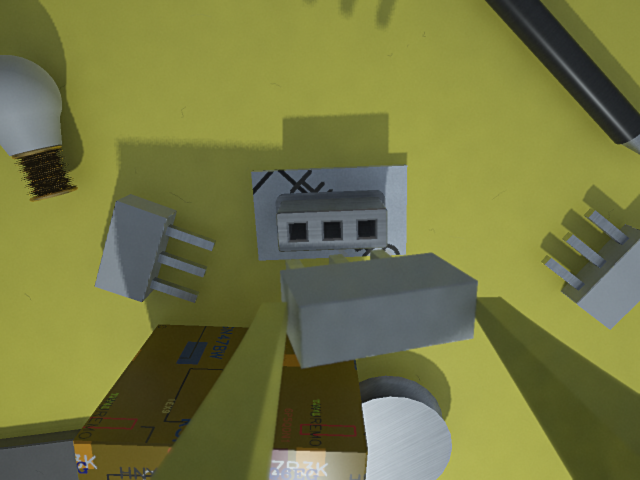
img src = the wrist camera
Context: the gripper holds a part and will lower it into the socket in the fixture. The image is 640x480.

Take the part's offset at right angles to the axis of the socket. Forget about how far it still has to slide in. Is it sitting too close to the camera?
Yes
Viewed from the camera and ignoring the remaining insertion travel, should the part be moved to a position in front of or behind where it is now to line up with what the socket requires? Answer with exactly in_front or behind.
behind
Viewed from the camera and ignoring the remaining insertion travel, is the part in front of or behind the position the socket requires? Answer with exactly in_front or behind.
in_front
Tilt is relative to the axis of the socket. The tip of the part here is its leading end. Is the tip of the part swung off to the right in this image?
No.
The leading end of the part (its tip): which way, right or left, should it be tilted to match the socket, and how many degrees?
Right, 15.0°
